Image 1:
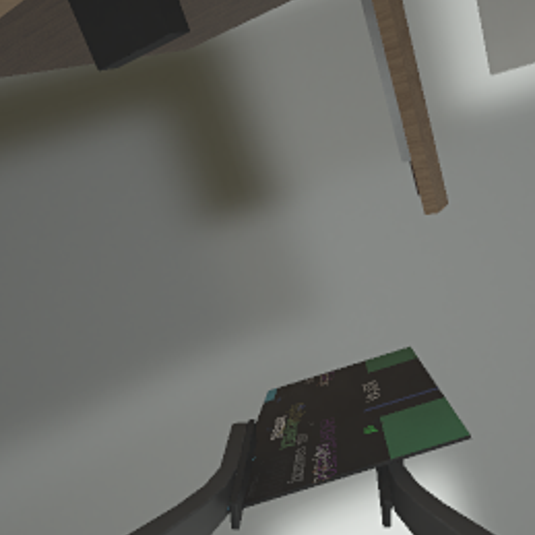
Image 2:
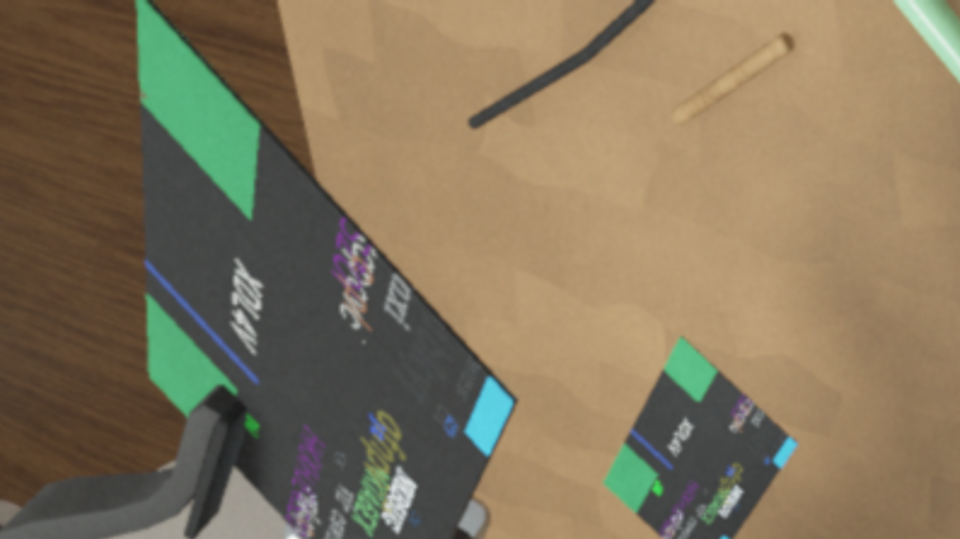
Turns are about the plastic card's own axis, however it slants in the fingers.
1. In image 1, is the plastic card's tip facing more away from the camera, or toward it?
away
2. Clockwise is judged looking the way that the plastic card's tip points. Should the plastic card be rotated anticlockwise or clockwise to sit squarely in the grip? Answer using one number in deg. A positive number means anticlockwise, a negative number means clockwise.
-17
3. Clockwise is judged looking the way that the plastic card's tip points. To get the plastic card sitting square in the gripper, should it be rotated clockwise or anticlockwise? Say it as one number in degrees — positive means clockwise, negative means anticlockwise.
17
